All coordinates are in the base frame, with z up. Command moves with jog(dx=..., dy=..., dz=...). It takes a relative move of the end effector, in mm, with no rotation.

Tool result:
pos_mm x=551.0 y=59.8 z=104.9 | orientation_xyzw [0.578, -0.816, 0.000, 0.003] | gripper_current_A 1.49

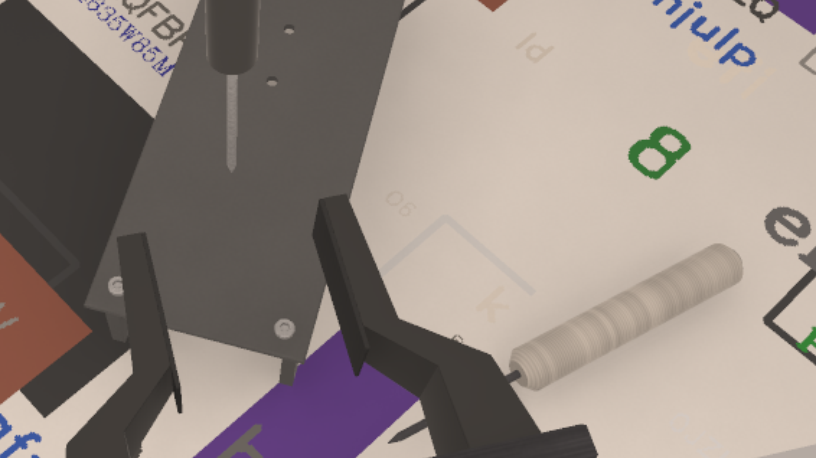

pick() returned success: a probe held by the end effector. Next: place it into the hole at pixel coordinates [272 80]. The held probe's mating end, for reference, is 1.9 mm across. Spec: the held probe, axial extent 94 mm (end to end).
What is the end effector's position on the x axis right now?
551.0

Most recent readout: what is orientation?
[0.578, -0.816, 0.000, 0.003]

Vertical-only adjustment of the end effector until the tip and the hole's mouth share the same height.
jog(dx=0.0, dy=0.0, dz=-4.2)
